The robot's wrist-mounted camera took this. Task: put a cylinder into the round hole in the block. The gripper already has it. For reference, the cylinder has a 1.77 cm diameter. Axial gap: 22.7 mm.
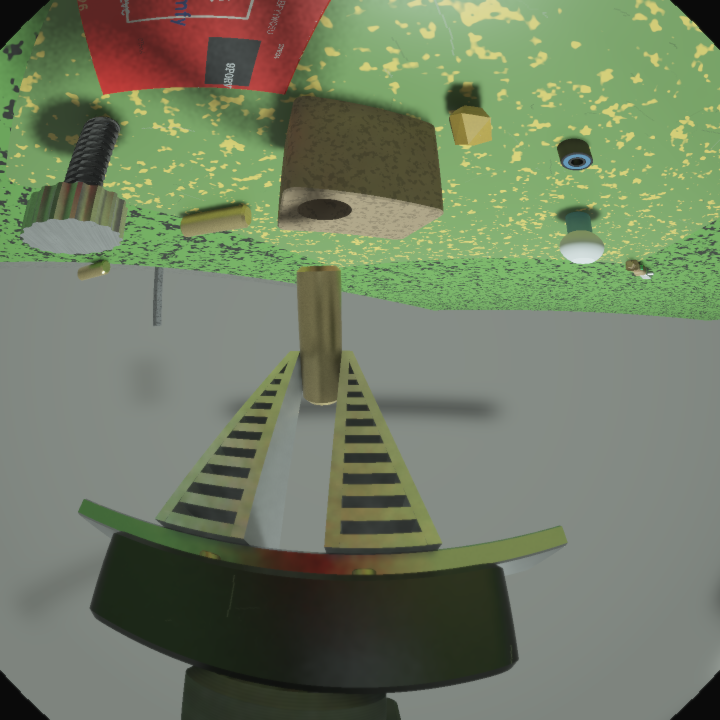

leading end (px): (318, 265)
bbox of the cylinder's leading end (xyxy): [301, 265, 335, 266]
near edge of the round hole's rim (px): (325, 198)
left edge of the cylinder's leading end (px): (301, 266)
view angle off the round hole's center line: 66°
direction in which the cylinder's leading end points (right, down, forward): [0.00, -0.95, -0.32]
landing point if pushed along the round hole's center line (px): (320, 213)
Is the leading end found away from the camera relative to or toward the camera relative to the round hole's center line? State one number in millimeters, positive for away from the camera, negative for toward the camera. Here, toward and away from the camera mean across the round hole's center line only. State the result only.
+3
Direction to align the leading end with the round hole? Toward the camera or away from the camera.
toward
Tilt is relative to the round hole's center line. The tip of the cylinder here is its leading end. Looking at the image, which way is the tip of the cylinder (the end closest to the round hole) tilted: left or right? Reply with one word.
left
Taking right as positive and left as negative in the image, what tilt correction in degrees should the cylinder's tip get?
2°
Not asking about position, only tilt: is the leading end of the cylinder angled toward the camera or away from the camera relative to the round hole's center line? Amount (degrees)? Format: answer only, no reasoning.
toward, 13°
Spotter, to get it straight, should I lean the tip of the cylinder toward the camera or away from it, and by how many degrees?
Away from the camera, 13°
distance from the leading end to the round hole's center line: 3 mm
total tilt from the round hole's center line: 13°
